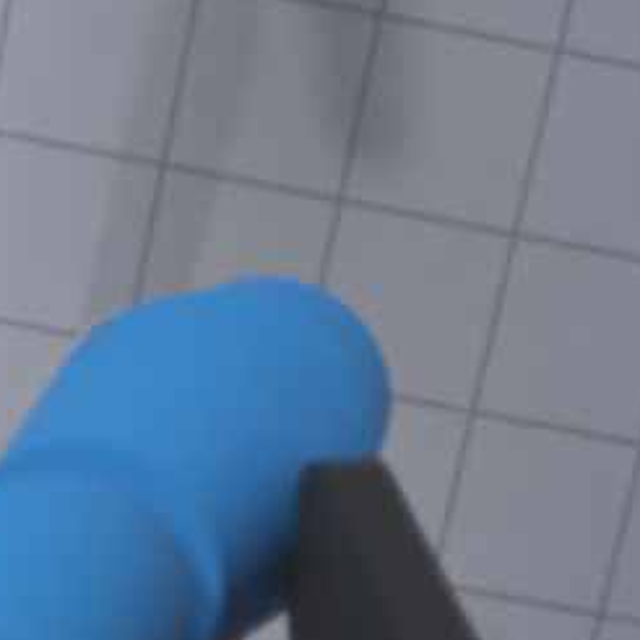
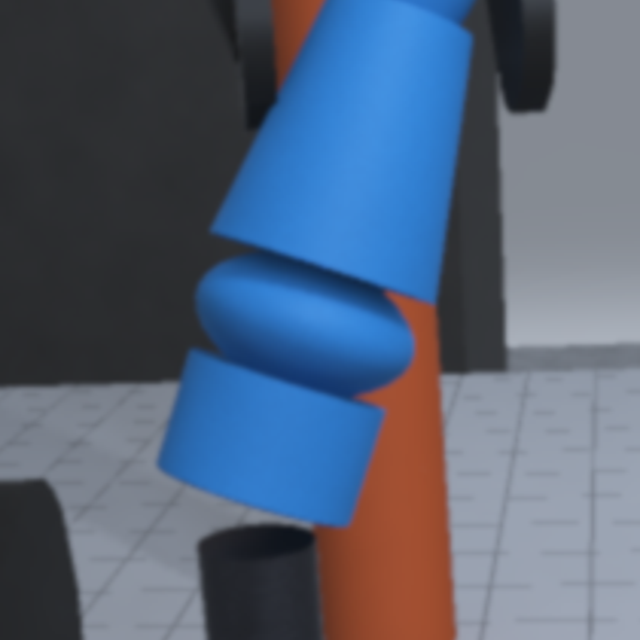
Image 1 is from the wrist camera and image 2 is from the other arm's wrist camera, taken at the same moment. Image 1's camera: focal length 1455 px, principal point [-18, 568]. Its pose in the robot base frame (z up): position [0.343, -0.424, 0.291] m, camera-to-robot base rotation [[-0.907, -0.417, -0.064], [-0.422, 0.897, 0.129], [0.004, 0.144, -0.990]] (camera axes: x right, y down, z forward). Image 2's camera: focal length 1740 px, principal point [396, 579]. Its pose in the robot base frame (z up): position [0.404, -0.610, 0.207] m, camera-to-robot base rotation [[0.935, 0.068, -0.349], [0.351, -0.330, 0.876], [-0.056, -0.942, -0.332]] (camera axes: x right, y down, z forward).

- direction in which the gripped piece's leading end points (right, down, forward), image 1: [0.37, -0.29, 0.88]
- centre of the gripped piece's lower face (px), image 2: [253, 495]
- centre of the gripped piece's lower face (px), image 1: [264, 401]
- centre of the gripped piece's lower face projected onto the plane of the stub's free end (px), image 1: [254, 400]

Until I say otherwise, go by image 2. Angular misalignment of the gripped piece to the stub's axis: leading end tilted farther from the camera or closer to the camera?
closer
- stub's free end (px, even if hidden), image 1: [255, 372]
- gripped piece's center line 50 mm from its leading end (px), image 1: [118, 542]
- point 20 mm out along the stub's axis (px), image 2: [242, 375]

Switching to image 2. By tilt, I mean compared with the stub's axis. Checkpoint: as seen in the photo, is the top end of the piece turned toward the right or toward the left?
right

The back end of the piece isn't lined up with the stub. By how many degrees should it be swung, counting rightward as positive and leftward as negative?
-21.9°

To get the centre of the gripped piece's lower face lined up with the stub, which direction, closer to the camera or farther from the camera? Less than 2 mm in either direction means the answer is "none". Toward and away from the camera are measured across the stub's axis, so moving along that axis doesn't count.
closer
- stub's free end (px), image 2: [256, 541]
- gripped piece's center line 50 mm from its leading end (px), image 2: [380, 81]
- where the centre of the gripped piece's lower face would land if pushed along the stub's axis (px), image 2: [256, 534]
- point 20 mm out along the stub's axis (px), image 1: [299, 374]

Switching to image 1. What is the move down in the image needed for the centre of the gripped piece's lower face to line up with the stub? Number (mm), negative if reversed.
-3

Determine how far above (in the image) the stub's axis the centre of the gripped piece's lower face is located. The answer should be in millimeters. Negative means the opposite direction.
-3
